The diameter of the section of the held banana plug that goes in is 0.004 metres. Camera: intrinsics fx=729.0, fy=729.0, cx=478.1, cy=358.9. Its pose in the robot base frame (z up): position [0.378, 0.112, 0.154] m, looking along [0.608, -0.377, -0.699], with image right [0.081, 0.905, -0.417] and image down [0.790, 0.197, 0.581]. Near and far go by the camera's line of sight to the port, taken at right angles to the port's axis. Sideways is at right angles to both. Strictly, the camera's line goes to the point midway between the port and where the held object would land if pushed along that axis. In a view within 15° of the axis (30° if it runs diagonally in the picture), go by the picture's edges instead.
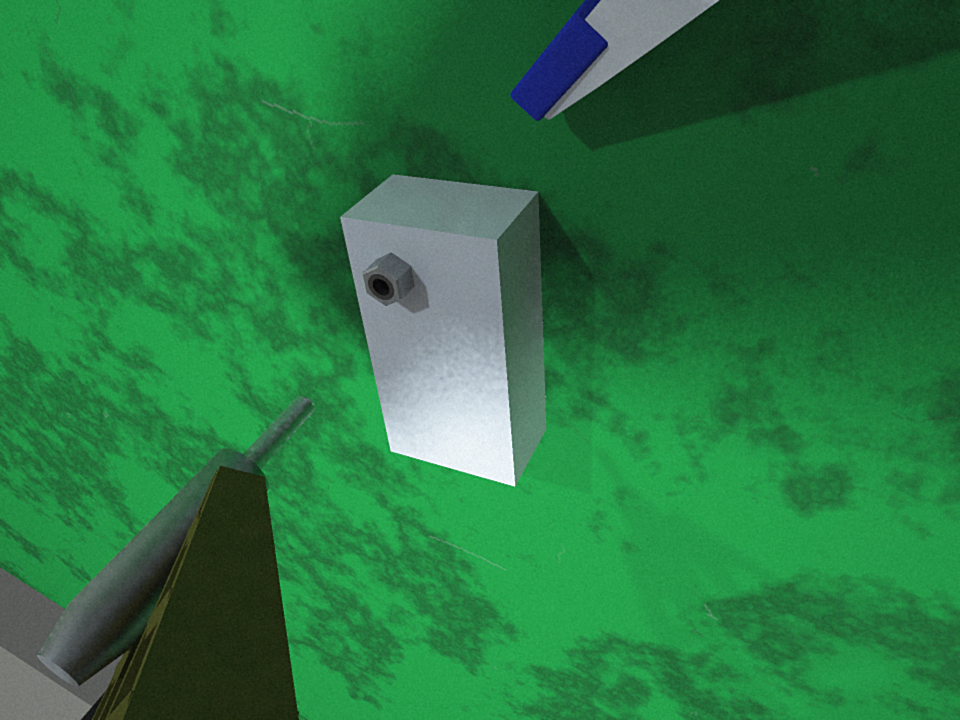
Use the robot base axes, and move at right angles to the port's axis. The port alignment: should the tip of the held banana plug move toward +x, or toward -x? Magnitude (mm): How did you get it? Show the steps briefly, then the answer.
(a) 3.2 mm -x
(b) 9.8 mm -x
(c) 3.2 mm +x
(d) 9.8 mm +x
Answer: Move to the right ≈ -5.3 mm, along [0.69, 0.72, 0.00]
Move away from the viewer ≈ 0.6 mm, along [0.72, -0.69, 0.00]
x: -5.3 × 0.69 + 0.6 × 0.72 = -3.2 mm
So: a
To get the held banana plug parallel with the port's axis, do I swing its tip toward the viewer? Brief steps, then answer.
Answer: If it were straight, the held banana plug would be seen about 57° from end-on
It's seen about 59° from end-on
Its tail end leans 59 - 57 = 2° away from the viewer, so its tip points toward the viewer
So: no
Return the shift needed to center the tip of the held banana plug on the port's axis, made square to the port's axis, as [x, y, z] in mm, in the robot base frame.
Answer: [-3.2, -4.3, 0.0]
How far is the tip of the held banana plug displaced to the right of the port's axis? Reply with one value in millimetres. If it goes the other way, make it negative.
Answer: 5.3
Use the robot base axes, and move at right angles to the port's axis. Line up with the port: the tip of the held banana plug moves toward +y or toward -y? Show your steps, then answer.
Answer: Move to the right ≈ -5.3 mm, along [0.69, 0.72, 0.00]
Move away from the viewer ≈ 0.6 mm, along [0.72, -0.69, 0.00]
y: -5.3 × 0.72 + 0.6 × -0.69 = -4.2 mm
So: -y
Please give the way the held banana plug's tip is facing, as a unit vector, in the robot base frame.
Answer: [-0.03, 0.03, -1.00]
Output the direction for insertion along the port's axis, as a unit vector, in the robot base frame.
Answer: [0.00, 0.00, -1.00]
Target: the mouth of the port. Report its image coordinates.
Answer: (381, 287)
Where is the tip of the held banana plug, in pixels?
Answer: (307, 402)
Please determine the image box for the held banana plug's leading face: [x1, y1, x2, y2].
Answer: [300, 396, 313, 408]
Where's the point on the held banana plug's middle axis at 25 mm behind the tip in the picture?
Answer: (214, 502)
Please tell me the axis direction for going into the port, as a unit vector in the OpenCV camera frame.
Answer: [0.42, -0.58, 0.70]
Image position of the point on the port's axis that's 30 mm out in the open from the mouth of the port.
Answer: (299, 368)
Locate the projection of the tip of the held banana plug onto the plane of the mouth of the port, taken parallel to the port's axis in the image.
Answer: (400, 302)
